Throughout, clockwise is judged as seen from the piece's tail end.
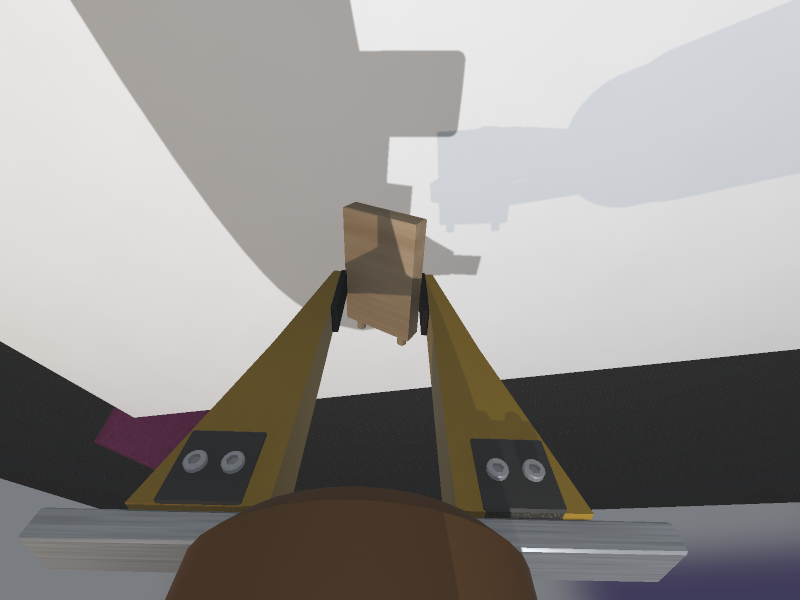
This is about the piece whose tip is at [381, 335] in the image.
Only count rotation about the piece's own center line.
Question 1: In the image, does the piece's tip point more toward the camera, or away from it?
Away
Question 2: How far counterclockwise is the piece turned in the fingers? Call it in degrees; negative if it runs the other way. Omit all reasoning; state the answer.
-31
